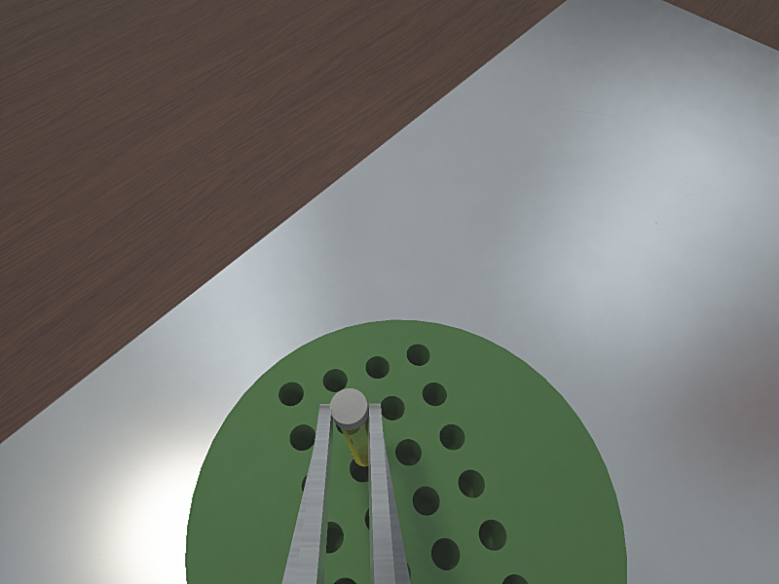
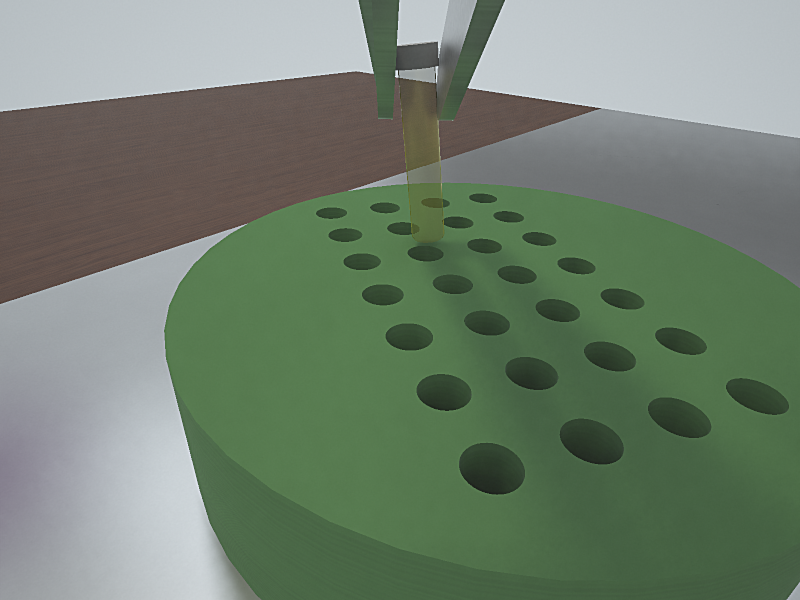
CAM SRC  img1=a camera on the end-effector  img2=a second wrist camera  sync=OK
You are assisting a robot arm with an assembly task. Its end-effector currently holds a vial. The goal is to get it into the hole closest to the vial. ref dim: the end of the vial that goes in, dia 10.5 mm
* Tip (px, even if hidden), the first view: x=365, y=454
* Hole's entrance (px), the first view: x=362, y=468
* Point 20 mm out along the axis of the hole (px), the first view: x=363, y=457
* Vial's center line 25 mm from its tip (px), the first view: x=358, y=435
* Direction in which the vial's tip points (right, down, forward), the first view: [0.07, 0.56, 0.83]
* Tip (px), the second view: x=428, y=237
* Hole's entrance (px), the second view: x=425, y=253
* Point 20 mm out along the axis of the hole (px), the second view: x=429, y=192
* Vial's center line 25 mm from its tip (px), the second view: x=422, y=159
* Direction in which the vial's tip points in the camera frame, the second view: [0.09, 0.88, 0.47]
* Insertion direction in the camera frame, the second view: [-0.03, 0.86, 0.51]
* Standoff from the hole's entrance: 3.4 mm
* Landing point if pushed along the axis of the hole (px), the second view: x=427, y=246
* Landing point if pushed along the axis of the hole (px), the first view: x=365, y=456

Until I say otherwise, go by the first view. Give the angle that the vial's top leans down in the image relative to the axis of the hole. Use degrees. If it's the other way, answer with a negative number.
-3

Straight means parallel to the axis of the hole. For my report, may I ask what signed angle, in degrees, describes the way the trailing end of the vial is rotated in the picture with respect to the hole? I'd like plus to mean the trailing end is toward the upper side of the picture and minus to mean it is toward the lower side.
+3°

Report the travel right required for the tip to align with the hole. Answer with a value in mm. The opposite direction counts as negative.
-0.9

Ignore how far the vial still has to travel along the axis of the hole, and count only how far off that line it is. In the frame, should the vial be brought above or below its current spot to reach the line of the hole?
Below

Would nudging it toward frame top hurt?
Yes

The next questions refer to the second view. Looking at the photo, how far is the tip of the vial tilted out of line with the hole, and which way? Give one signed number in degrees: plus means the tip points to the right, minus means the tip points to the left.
7°
